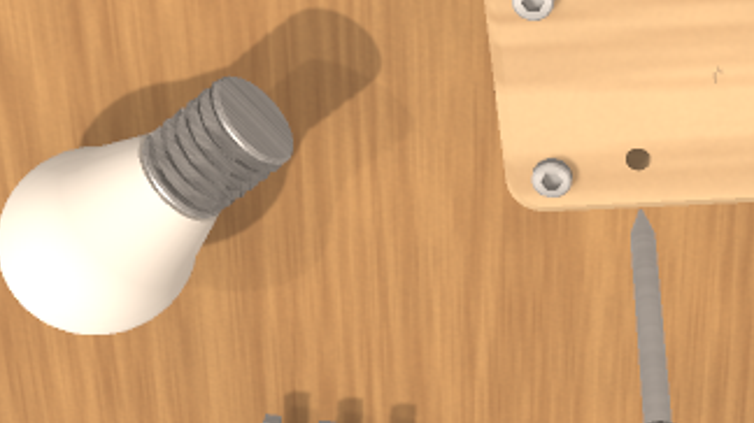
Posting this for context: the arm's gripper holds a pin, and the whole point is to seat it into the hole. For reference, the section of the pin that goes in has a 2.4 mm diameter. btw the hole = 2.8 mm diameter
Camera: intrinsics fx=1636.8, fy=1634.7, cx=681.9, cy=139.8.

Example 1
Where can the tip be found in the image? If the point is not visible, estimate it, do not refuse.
(640, 210)
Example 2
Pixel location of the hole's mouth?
(638, 159)
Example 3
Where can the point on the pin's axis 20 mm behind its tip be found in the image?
(653, 363)
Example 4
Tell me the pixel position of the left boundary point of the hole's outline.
(625, 158)
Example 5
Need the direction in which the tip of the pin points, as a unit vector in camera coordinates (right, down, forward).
[-0.07, -0.64, 0.77]
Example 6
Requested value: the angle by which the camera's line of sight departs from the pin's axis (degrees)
42°
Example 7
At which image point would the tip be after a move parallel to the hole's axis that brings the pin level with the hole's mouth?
(645, 102)
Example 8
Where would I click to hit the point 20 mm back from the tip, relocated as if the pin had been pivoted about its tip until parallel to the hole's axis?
(635, 327)
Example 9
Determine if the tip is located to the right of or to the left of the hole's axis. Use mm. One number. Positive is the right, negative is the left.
0.5
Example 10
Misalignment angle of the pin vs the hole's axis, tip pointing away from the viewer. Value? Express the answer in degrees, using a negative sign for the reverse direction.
-12
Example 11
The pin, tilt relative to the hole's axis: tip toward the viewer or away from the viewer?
toward
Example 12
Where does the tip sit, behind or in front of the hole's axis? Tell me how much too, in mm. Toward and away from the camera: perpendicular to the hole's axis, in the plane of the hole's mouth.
in front, 7.1 mm
